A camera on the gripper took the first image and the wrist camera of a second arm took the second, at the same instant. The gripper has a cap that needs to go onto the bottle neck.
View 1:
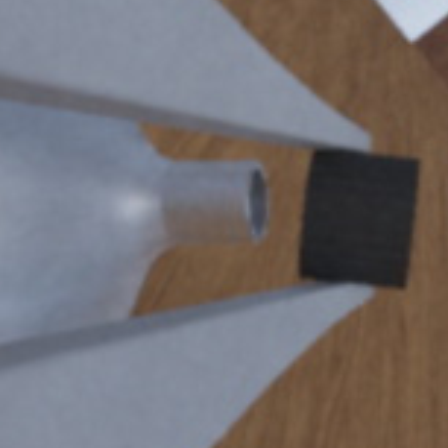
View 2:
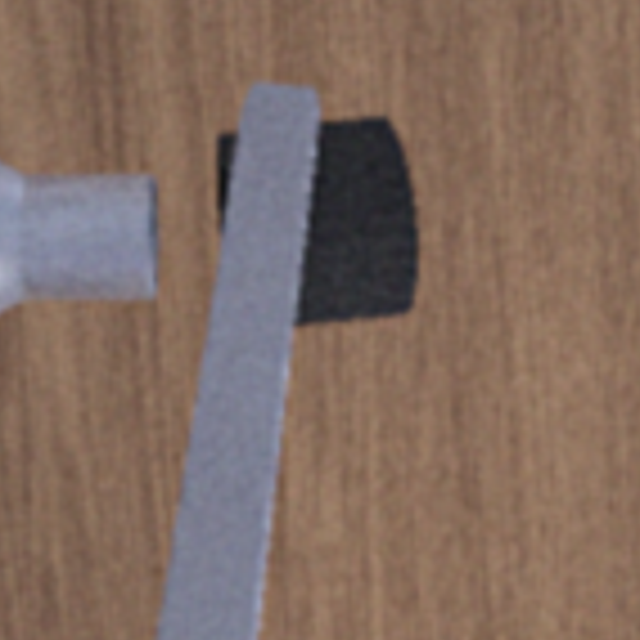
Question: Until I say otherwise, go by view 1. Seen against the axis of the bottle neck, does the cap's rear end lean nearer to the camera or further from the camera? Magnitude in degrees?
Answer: further, 7 degrees

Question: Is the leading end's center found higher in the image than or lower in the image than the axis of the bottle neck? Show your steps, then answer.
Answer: Leading end at [307, 212], bottle neck at [258, 201]
Gap along the axis ≈ 5.9 mm
Pushed straight on, it lands at [259, 213]
Its miss has a component of 11.8 px toward the bottom of the picture
Scale that way ≈ 8.21 px/mm
Offset = 11.8 / 8.21 = 1.4 mm
Answer: lower

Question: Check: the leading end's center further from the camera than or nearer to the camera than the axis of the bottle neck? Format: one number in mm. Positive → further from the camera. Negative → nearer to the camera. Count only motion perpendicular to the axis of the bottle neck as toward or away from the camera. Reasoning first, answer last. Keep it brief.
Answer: View 1: leading end at [307, 212], bottle neck at [258, 201]
View 2: leading end at [230, 232], bottle neck at [154, 237]
Let g be the gap along the axis, d the offset away from view 1's camera, and s the offset downward in view 1
s ≈ 1.4 mm
In view 1 it looks 5.9 mm out along the axis: 0.97 g + 0.25 d = 5.9
In view 2 it looks -0.4 mm across the axis (down is positive): -0.99 d + 0.11 s = -0.4
Solving: g = 5.9 mm, d = 0.6 mm
Answer: 0.6
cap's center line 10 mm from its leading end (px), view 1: [389, 221]
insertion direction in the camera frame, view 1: [-1.00, 0.02, 0.05]
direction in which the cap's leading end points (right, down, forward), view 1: [-0.99, -0.11, -0.08]
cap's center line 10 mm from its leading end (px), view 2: [356, 219]
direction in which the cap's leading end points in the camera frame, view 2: [-0.99, 0.11, 0.07]
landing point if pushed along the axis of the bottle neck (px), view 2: [156, 232]

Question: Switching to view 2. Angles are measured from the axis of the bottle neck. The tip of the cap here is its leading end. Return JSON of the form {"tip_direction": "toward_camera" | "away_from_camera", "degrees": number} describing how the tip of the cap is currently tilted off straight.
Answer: {"tip_direction": "toward_camera", "degrees": 8}

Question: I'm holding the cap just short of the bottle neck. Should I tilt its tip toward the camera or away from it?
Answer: Away from the camera.
